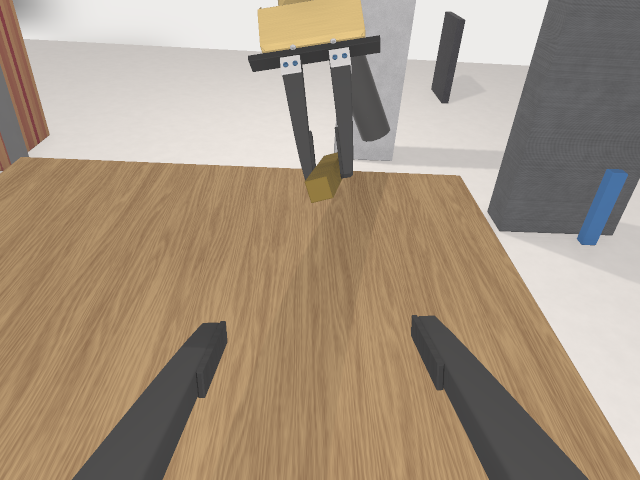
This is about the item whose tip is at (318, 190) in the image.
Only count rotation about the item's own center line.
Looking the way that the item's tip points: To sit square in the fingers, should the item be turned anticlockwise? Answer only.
Yes
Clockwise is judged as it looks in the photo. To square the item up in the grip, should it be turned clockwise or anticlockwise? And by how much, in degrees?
Clockwise, 9°
